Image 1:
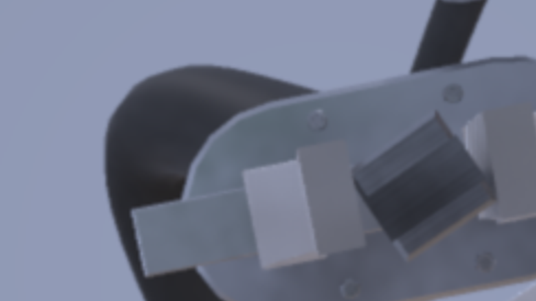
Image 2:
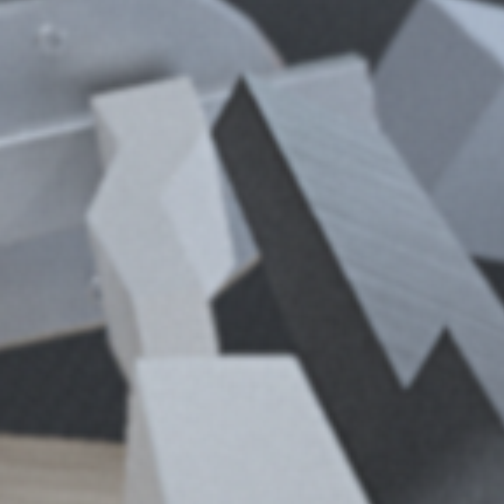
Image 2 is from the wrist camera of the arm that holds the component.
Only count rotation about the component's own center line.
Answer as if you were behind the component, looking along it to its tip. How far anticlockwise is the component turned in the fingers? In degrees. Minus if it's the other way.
-23.7
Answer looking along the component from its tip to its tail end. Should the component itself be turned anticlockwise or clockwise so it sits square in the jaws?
Clockwise
